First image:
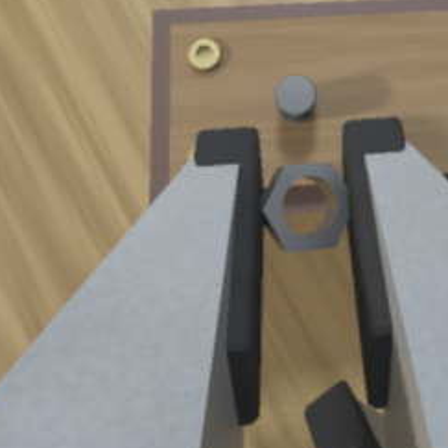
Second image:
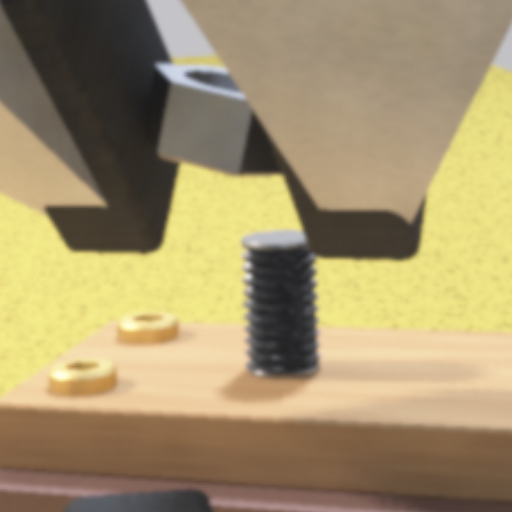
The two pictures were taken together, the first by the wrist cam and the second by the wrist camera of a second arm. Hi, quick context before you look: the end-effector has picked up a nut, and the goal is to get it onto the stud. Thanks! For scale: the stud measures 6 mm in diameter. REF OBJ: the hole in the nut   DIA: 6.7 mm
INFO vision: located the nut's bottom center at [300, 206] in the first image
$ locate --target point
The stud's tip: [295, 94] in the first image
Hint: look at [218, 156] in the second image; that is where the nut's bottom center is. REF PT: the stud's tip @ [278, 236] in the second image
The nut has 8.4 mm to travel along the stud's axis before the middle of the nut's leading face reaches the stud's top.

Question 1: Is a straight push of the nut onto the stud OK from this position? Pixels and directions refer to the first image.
Not yet. Swing the nut's rear end 14.7 degrees left, pivoting on its bottom. Shift the nut 1 mm left and 15 mm up in the image. Then push it straight on.
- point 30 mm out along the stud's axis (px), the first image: [287, 45]
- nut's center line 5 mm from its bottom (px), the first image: [310, 206]
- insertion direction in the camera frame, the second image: [0.06, 0.98, 0.18]
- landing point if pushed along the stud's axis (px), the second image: [223, 278]
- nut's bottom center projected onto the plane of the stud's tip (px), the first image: [301, 205]
